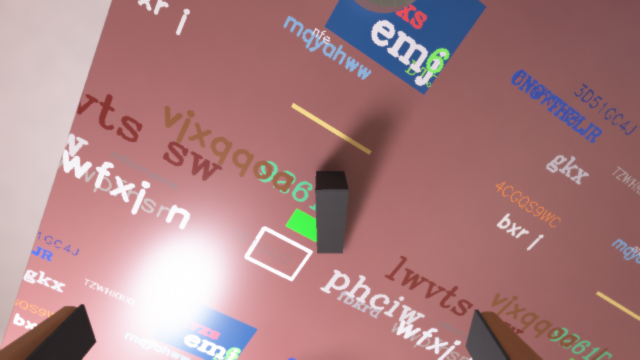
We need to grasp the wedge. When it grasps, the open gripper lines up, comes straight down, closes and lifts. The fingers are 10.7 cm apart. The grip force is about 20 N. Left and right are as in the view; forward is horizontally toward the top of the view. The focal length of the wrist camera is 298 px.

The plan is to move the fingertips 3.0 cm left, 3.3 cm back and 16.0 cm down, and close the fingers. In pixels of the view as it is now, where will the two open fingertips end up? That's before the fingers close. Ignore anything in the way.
[204, 198] and [334, 200]

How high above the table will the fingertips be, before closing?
2.5 cm

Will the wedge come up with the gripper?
No.

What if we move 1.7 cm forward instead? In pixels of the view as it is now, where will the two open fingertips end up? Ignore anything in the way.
[74, 273] and [480, 279]

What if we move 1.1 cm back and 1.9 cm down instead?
[139, 304] and [438, 308]

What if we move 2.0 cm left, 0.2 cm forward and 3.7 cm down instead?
[108, 244] and [377, 248]

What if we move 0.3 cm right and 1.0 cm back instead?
[111, 350] and [473, 354]
